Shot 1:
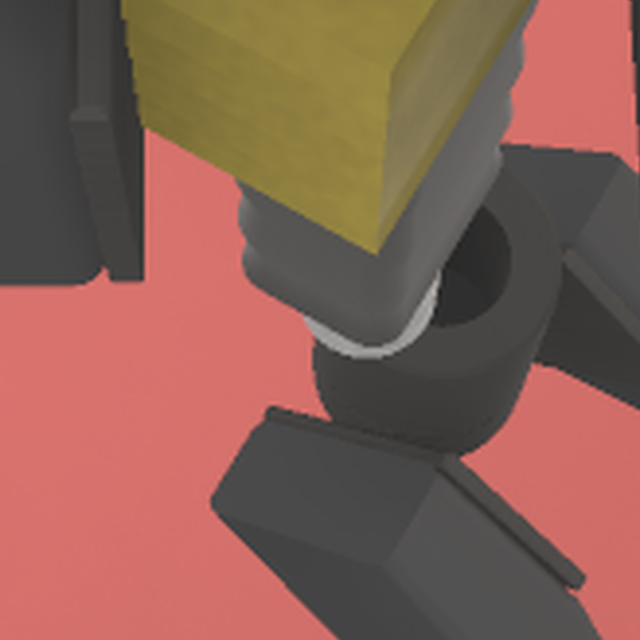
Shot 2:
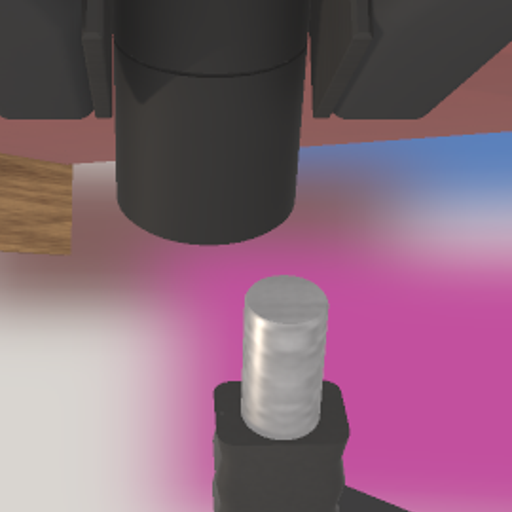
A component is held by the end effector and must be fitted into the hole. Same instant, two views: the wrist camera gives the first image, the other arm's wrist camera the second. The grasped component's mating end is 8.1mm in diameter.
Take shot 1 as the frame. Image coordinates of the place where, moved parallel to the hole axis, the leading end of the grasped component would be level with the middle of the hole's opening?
(359, 353)
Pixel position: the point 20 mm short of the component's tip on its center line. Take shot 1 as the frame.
(375, 171)
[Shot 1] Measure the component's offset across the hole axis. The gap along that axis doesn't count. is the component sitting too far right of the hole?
no
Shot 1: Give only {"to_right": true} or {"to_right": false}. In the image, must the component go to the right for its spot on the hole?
{"to_right": true}
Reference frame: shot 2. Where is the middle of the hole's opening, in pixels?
(205, 197)
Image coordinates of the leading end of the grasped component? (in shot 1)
(366, 293)
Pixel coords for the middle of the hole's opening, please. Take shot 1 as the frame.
(440, 258)
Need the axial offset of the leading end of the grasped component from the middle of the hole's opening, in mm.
12.2 mm
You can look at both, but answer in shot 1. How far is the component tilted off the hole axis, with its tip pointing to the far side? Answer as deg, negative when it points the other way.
+1
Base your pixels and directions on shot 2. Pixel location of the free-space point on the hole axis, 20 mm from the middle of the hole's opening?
(200, 370)
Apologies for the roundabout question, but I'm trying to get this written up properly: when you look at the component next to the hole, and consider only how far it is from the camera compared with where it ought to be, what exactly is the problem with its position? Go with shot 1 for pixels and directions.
It's too close to the camera
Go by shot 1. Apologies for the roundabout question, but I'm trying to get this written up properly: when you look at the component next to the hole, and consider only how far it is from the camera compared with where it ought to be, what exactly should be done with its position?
Move it farther from the camera
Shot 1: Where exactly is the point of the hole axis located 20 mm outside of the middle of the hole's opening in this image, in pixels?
(465, 140)
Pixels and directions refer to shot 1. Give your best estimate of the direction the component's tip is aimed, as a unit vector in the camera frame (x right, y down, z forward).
[0.01, 0.28, 0.96]
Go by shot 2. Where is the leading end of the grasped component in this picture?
(286, 298)
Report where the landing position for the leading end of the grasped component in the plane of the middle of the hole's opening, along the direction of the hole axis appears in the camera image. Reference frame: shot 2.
(295, 190)
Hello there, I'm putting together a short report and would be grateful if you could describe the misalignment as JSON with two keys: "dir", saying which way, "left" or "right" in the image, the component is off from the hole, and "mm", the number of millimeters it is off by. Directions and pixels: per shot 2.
{"dir": "right", "mm": 8.0}
